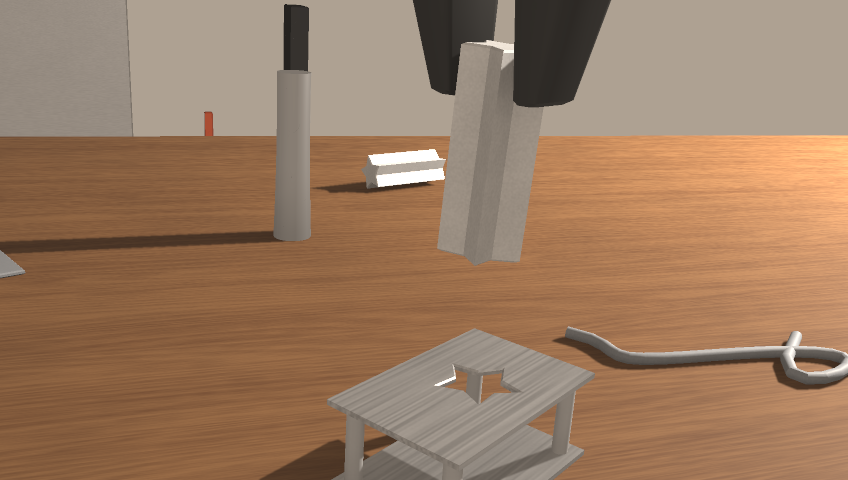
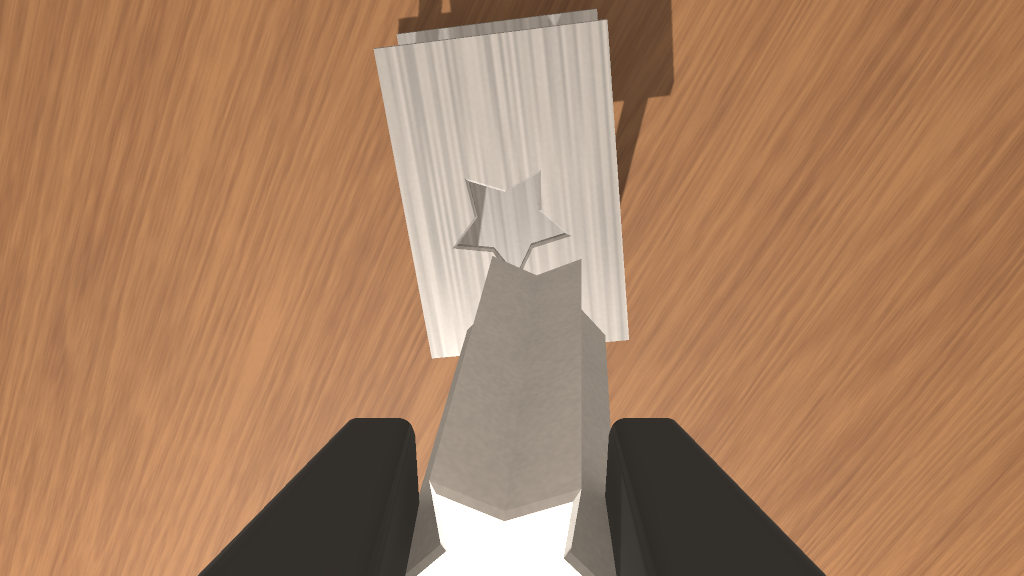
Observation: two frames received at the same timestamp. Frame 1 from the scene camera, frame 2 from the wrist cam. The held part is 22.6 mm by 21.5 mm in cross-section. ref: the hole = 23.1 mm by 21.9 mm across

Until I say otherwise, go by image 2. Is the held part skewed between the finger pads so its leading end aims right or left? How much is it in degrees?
Right, 5 degrees
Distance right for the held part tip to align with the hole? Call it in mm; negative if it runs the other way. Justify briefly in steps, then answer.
Leading end at (536, 310), hole at (509, 223)
Gap along the axis ≈ 36.7 mm
Pushed straight in, it lands at (536, 233)
Its miss has a component of 27.4 px right
Scale that way ≈ 4.85 px/mm
Offset = 27.4 / 4.85 = 5.6 mm
Answer: -5.6
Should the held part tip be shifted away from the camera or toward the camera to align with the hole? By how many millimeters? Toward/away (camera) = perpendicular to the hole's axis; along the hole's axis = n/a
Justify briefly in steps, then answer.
Image 2: leading end at (536, 310), hole at (509, 223)
Image 1: leading end at (479, 252), hole at (478, 381)
Let g be the gap along the axis, d the offset away from image 2's camera, and s the offset to the right in image 2
s ≈ 5.6 mm
In image 2 it looks 13.6 mm out along the axis: 0.33 g + 0.94 d - 0.05 s = 13.6
In image 1 it looks 35.0 mm out along the axis: 0.89 g + 0.34 d + 0.31 s = 35.0
Solving: g = 36.6 mm, d = 1.9 mm
Answer: Toward, 1.9 mm
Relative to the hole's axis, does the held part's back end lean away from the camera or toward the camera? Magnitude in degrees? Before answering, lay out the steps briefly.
If it were straight, the held part would be seen about 26° from end-on
It's seen about 26° from end-on
Its back end leans 26 - 26 = 0°
Answer: 0 degrees
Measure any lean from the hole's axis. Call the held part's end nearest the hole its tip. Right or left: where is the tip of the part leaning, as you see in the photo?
right
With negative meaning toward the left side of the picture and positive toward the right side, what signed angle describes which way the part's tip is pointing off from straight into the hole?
+3°
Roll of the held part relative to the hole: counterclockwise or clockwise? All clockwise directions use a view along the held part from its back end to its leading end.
Clockwise
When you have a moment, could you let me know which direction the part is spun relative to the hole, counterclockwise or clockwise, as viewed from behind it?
Clockwise
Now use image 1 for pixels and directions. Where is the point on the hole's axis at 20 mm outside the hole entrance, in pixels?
(484, 316)
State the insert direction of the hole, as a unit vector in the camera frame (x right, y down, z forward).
[-0.06, 0.95, 0.31]
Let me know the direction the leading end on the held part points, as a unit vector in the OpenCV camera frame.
[-0.10, 0.94, 0.34]
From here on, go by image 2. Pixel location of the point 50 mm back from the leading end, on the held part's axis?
(510, 525)
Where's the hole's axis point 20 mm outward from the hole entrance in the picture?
(505, 260)
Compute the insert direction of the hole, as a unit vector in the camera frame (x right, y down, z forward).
[0.03, -0.41, 0.91]
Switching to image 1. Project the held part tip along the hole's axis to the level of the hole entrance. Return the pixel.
(469, 372)
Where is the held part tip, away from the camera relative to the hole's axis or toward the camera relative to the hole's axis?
Away
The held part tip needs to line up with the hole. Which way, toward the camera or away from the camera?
Toward
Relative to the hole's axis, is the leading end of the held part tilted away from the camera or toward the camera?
Away
